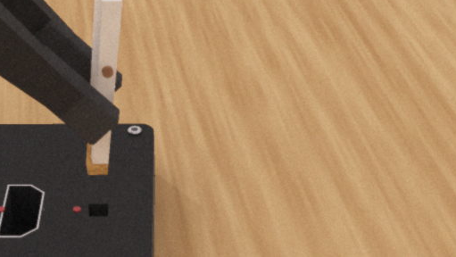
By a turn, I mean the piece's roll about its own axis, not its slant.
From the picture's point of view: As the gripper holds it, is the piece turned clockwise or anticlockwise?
Anticlockwise
